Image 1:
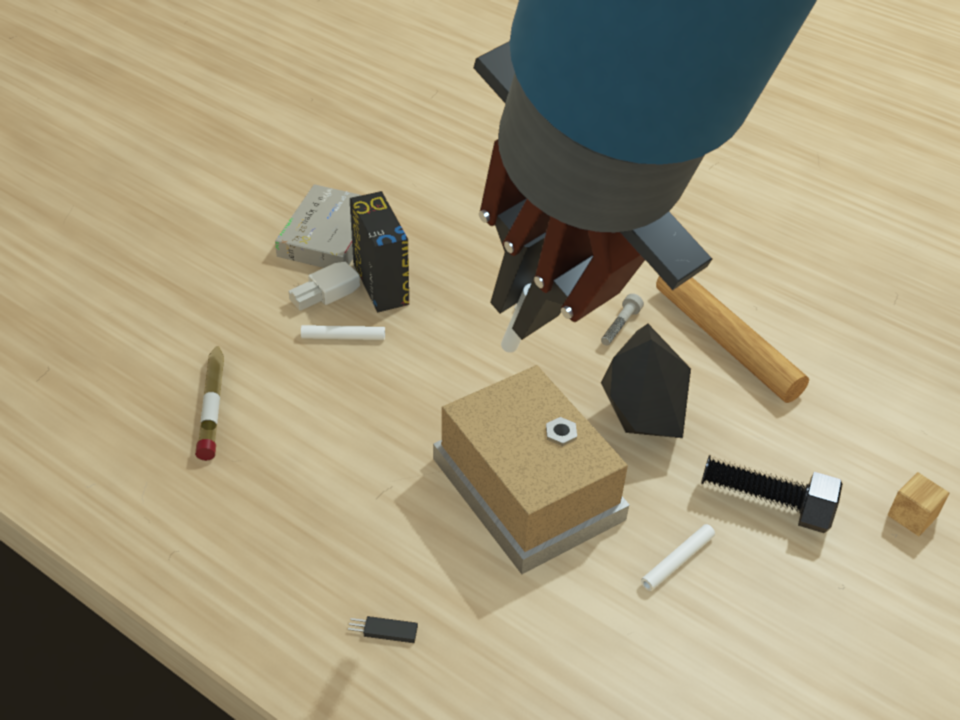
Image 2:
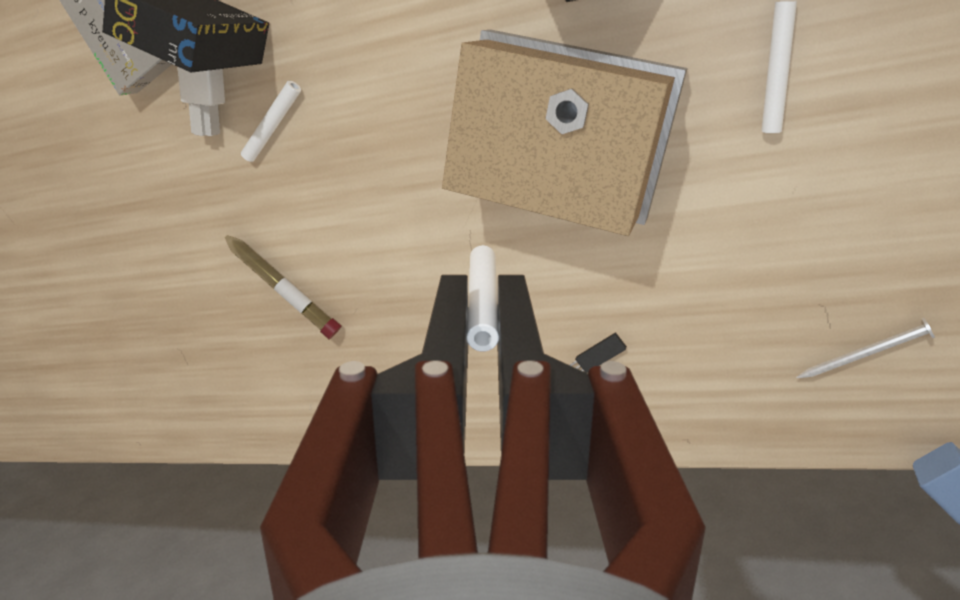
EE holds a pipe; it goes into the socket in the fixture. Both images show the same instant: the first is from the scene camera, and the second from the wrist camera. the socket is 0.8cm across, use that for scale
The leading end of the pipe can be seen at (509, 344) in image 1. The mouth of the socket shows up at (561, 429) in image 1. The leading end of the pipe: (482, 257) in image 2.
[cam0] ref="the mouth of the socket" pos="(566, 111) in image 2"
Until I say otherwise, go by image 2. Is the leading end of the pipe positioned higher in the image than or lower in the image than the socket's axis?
Lower
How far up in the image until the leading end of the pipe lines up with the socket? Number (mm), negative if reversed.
31.8
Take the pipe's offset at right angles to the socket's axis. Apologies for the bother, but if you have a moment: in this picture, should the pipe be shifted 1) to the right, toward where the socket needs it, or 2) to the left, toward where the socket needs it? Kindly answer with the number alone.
1
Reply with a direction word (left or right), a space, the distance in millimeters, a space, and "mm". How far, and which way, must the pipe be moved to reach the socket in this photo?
right 6.7 mm
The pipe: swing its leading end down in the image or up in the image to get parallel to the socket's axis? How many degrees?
Down, 5 degrees
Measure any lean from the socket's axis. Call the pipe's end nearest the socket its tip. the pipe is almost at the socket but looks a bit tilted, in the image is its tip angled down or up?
its tip is angled up.
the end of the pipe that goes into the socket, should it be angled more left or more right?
right
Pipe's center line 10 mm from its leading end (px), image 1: (514, 334)
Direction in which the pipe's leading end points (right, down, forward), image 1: [-0.18, 0.44, 0.88]
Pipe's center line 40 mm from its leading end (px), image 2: (482, 326)
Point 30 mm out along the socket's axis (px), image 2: (545, 124)
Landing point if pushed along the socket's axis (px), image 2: (545, 198)
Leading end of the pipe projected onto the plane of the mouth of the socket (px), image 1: (502, 454)
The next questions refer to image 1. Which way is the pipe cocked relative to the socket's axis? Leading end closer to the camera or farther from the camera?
Farther
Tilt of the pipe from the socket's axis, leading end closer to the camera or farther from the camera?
Farther
